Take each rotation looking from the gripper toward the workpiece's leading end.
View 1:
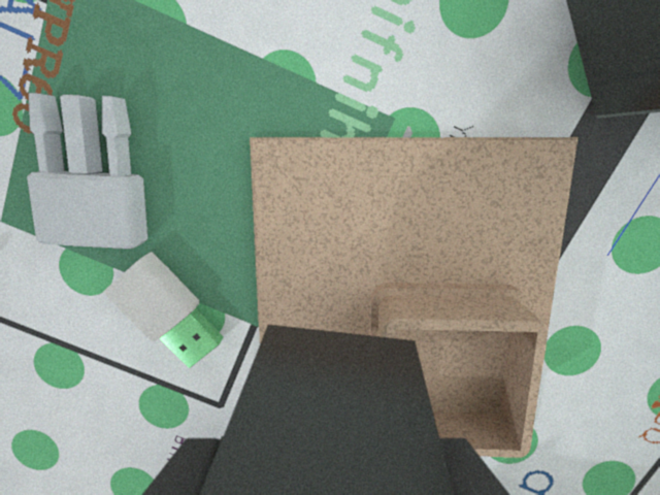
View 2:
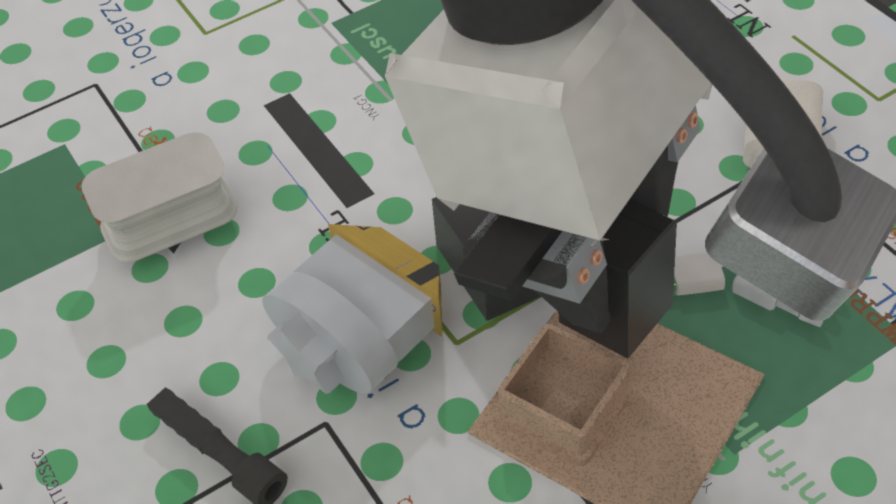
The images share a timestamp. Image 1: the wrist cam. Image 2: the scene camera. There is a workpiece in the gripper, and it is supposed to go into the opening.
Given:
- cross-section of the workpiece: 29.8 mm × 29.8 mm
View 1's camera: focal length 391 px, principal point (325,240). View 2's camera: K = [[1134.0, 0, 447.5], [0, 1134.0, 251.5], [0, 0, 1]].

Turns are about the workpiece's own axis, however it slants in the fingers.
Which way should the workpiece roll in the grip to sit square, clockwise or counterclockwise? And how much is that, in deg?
5° counterclockwise
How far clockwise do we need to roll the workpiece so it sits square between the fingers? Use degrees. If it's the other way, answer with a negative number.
-5
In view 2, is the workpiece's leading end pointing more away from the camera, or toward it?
Away
